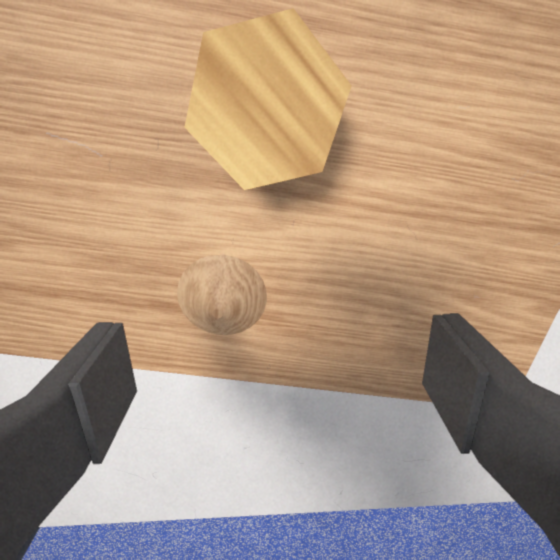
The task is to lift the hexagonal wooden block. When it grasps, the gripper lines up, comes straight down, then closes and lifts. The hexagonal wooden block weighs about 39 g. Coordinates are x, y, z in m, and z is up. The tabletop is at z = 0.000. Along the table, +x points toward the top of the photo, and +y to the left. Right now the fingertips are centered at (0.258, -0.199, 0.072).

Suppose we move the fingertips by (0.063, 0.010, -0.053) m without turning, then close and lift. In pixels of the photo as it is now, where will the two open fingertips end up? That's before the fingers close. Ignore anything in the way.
(125, 118) and (368, 113)

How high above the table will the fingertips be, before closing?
0.019 m

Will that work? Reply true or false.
true
